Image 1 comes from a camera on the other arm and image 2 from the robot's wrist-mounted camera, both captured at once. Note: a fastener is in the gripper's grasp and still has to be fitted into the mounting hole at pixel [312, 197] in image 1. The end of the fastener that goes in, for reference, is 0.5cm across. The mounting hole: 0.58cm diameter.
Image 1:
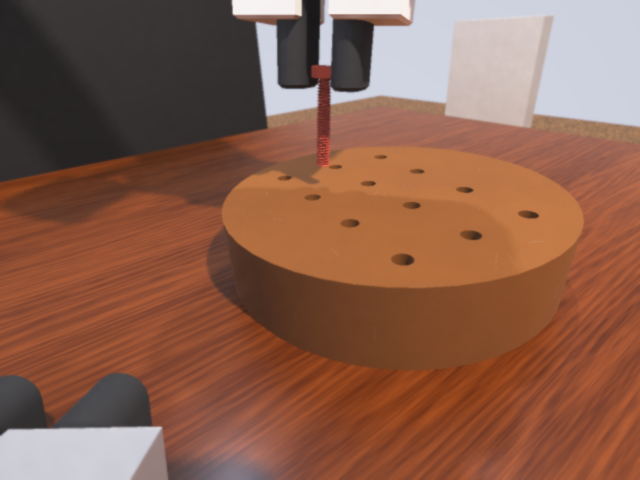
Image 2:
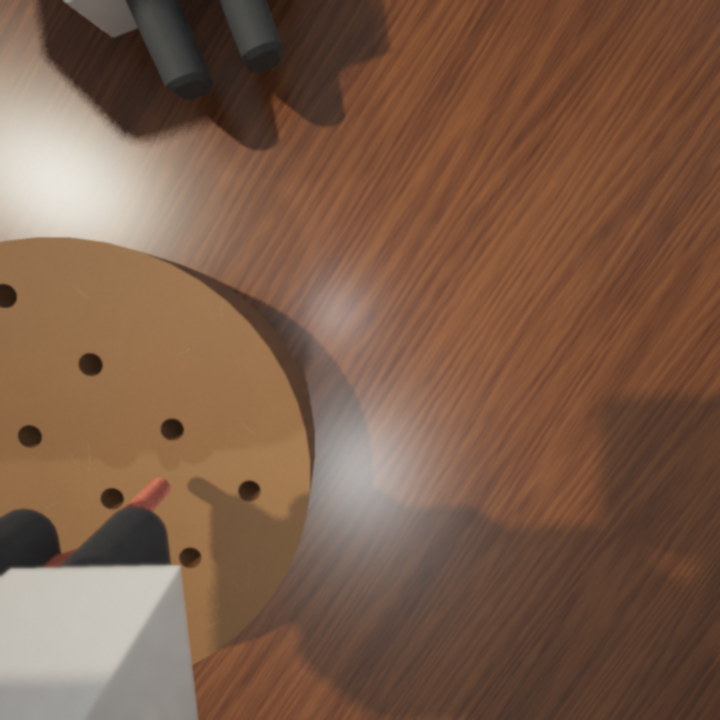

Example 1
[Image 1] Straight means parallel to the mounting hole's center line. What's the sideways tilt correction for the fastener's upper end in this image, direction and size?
Left, 4°

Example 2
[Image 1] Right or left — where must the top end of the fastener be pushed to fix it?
It must be pushed to the left.

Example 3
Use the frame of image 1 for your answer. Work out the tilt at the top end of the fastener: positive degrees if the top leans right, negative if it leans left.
+4°

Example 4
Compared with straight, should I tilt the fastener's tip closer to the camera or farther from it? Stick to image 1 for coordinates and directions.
Farther from the camera.

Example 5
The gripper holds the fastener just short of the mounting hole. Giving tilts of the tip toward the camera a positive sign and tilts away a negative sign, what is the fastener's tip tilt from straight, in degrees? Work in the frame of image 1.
+2°

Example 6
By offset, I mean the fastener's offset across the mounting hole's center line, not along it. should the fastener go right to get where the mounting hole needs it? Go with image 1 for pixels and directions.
no

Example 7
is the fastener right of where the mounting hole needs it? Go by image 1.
yes

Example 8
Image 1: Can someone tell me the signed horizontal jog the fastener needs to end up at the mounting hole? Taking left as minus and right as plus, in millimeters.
-4.4 mm

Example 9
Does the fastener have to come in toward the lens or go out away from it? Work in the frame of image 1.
in
